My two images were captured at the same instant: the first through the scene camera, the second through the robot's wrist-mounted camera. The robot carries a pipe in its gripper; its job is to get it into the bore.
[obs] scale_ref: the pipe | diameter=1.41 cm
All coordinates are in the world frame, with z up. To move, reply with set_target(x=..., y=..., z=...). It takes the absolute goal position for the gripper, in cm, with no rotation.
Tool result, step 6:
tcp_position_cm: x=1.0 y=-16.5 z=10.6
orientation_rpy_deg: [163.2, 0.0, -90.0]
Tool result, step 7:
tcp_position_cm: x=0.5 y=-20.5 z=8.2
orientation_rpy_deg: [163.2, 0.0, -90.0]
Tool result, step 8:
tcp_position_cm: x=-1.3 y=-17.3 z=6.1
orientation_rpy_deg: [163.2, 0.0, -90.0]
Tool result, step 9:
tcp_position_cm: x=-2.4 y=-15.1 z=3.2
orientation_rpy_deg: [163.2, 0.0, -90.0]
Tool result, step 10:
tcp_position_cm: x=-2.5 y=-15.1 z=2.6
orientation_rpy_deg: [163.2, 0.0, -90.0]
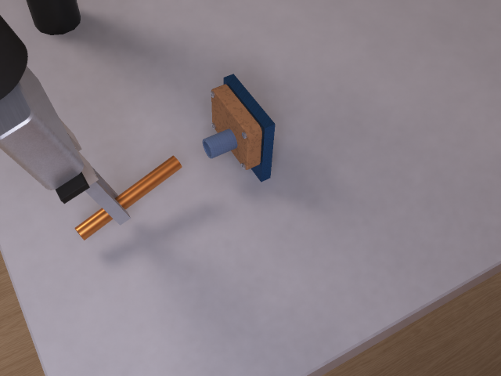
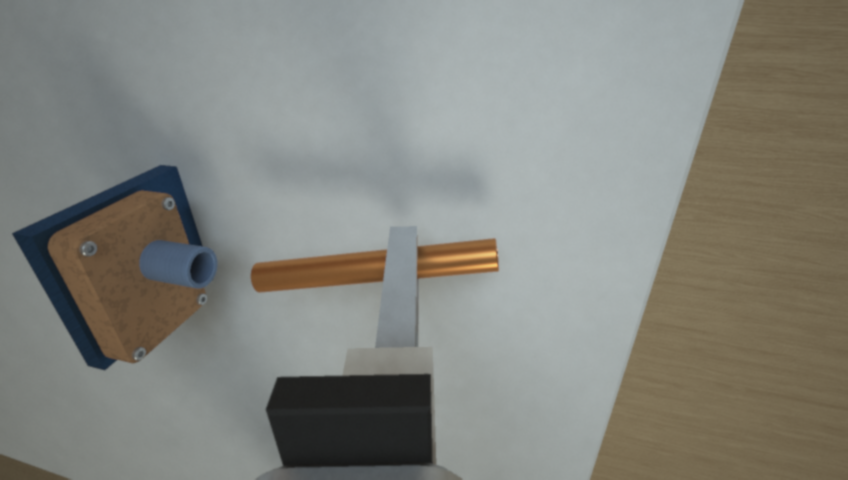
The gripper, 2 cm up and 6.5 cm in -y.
set_target(x=-2.5, y=-21.6, z=4.6)
